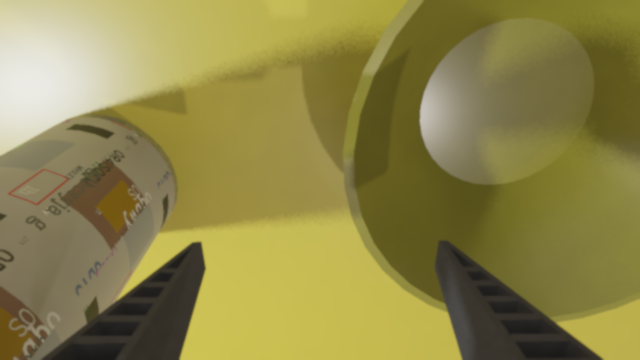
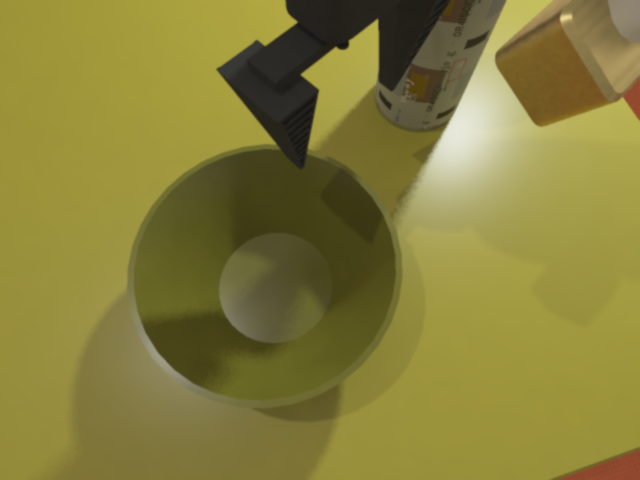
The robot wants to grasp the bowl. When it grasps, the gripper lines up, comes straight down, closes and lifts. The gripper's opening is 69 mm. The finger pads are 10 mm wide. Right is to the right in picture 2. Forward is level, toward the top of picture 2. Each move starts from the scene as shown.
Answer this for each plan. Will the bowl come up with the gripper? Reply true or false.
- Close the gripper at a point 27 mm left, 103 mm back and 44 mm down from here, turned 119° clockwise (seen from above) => false
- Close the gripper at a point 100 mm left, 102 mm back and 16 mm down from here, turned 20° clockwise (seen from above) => false
